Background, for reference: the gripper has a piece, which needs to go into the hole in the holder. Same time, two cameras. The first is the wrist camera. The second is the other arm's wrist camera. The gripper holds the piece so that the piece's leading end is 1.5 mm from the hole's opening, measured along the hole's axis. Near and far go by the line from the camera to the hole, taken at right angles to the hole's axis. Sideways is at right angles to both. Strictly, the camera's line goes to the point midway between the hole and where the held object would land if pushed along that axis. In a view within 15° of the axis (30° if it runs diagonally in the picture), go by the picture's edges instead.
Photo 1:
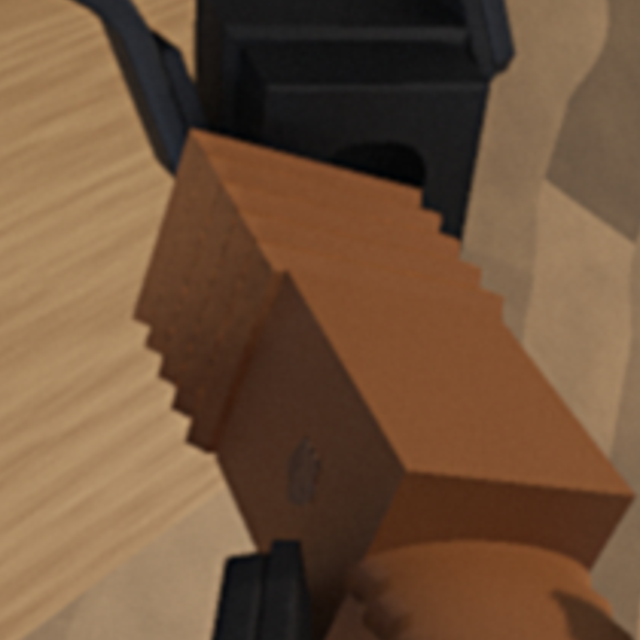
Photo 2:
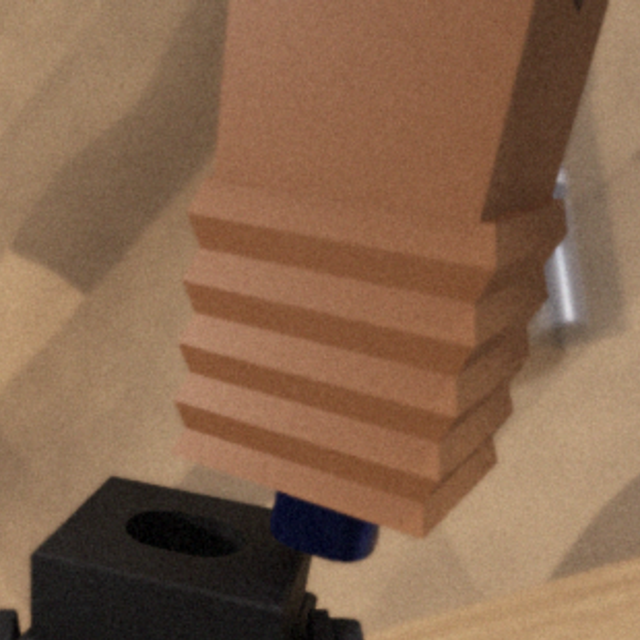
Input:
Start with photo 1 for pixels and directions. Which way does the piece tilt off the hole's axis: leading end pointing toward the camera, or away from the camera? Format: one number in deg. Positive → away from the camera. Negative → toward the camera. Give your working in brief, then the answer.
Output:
If it were straight, the piece would be seen about 34° from end-on
It's seen about 32° from end-on
Its tail end leans 34 - 32 = 2° toward the camera, so its leading end points away from the camera
Answer: 2
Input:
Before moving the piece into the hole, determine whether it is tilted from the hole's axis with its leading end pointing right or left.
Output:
left
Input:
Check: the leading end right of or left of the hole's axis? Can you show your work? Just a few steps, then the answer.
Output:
Leading end at [253, 211], hole at [373, 181]
Gap along the axis ≈ 1.5 mm
Pushed straight in, it lands at [249, 204]
Its miss has a component of 117.4 px left
Scale that way ≈ 9.07 px/mm
Offset = 117.4 / 9.07 = 12.9 mm
Answer: left
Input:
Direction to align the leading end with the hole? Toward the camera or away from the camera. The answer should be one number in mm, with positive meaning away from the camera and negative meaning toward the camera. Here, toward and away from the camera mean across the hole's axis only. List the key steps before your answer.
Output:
Photo 1: leading end at [253, 211], hole at [373, 181]
Photo 2: leading end at [321, 539], hole at [185, 532]
Let g be the gap along the axis, d the offset away from photo 1's camera, and s the offset to the right in photo 1
s ≈ -12.9 mm
In photo 1 it looks -4.5 mm out along the axis: 0.59 g + 0.81 d + 0.06 s = -4.5
In photo 2 it looks 0.8 mm out along the axis: 0.9 g + 0.42 d - 0.14 s = 0.8
Solving: g = 1.6 mm, d = -5.7 mm
Answer: 5.7
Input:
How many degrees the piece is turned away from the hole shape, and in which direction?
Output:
17° clockwise
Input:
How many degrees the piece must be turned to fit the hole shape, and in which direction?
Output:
17° counterclockwise
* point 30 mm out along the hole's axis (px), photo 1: [477, 338]
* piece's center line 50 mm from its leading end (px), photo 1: [428, 503]
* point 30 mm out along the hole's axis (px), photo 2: [217, 221]
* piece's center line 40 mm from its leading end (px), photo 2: [409, 80]
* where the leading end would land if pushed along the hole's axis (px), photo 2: [319, 552]
